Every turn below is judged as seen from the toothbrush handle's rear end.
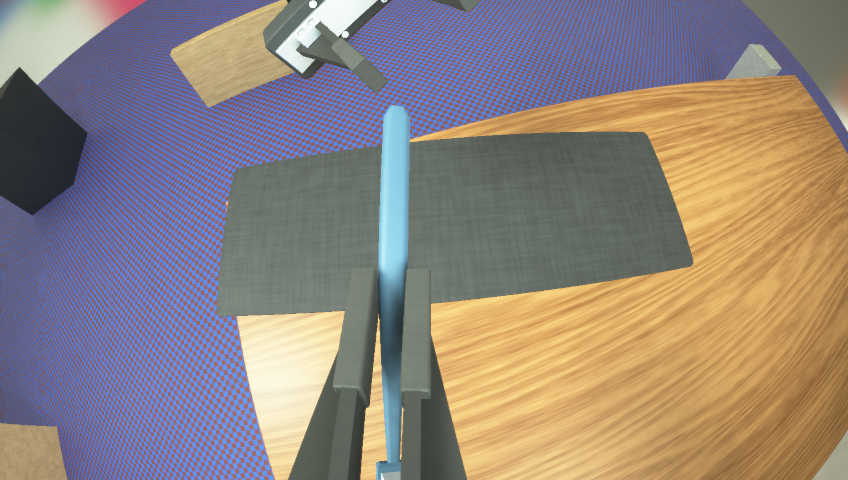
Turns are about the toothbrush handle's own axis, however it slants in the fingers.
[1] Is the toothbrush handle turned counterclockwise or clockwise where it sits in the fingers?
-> clockwise
